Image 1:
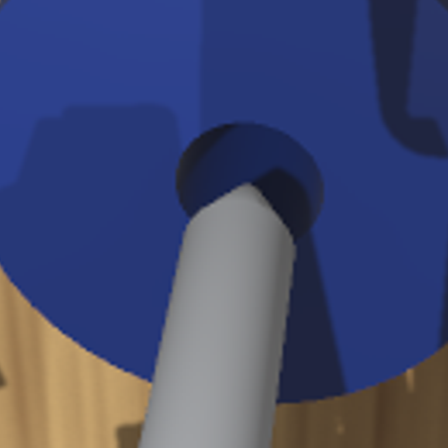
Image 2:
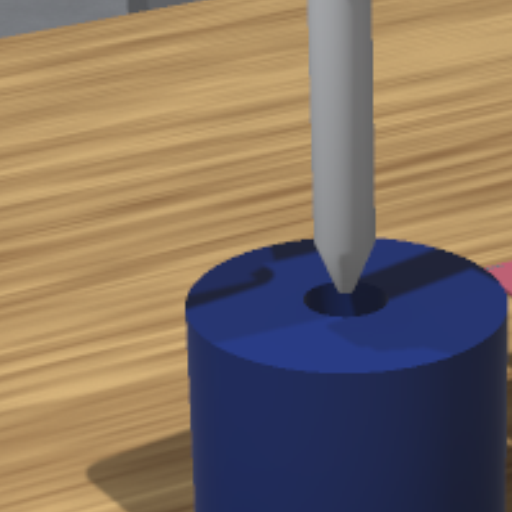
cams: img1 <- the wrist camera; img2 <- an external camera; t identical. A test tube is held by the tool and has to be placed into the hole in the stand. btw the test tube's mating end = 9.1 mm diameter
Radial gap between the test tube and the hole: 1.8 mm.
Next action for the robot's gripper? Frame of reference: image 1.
It's lined up and straight, so guide it straight in.
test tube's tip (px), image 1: (247, 196)
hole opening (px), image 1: (250, 188)
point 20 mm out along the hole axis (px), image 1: (225, 323)
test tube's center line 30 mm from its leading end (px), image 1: (211, 413)
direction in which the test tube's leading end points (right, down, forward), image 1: [-0.05, -0.66, 0.75]
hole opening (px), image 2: (345, 298)
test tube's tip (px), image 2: (345, 290)
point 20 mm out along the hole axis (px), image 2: (343, 174)
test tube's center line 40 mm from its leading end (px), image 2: (340, 34)
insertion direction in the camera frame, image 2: [0.06, 0.93, 0.36]
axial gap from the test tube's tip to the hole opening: 1 mm
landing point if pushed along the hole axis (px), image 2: (345, 299)
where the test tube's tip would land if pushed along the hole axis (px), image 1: (249, 187)
